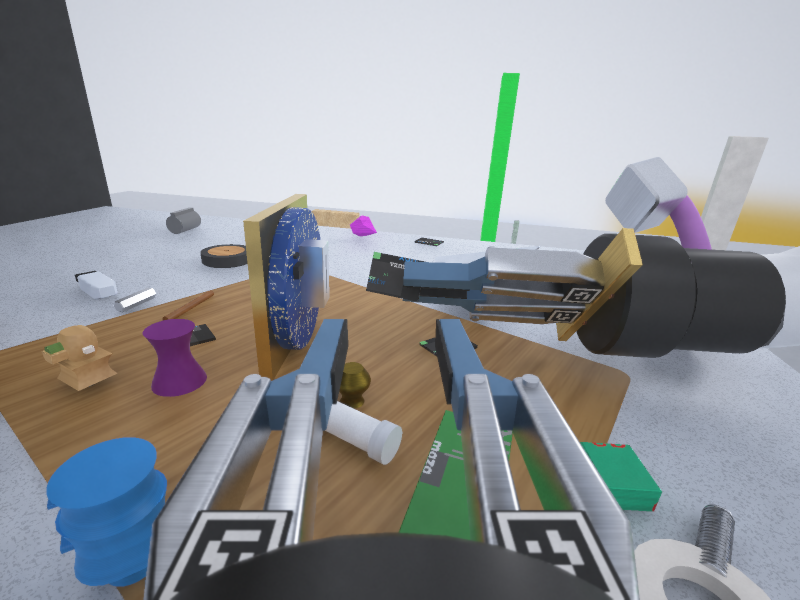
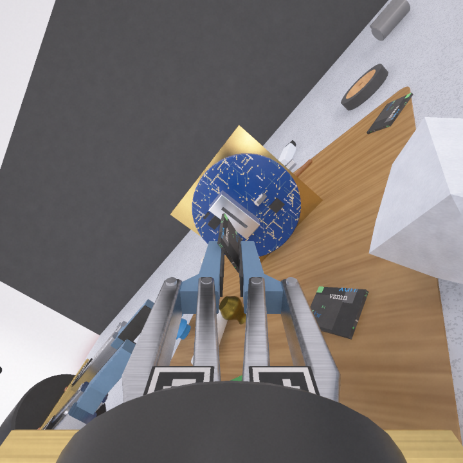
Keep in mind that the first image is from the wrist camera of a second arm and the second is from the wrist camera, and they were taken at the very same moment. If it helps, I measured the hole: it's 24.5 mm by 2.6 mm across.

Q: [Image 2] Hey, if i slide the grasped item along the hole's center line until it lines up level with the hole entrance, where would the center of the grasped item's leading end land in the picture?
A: [232, 214]
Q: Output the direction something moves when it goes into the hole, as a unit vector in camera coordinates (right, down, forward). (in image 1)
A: [-1.00, -0.06, 0.04]
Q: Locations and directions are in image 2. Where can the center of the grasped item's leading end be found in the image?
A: [232, 227]
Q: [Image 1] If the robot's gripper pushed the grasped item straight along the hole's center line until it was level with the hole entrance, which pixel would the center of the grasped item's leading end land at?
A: [326, 268]
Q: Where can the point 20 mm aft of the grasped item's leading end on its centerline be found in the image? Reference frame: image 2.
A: [230, 245]
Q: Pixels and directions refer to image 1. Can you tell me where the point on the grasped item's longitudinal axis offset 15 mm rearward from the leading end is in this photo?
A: [394, 276]
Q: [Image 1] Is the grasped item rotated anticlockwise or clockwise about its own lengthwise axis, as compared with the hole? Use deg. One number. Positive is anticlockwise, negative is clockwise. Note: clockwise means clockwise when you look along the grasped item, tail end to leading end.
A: -22
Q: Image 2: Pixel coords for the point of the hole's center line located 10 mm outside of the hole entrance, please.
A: [234, 222]
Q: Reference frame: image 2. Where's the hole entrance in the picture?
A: [234, 217]
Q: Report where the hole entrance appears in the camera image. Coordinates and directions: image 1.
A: [326, 274]
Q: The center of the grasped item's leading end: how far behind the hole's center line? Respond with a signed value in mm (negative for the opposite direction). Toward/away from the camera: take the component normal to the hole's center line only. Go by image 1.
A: -0.1
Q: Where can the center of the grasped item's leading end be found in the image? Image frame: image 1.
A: [370, 271]
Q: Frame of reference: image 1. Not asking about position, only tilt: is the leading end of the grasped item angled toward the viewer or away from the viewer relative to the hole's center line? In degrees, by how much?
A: Away, 8°
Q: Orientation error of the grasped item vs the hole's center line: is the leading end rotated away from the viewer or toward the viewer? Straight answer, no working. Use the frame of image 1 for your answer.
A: Away
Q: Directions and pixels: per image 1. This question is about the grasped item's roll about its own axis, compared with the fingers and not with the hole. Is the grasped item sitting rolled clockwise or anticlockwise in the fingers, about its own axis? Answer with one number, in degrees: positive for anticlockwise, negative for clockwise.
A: 29
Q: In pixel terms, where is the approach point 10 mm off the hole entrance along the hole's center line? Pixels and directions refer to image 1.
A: [342, 275]
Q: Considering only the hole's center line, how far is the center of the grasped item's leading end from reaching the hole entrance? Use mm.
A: 26.4 mm
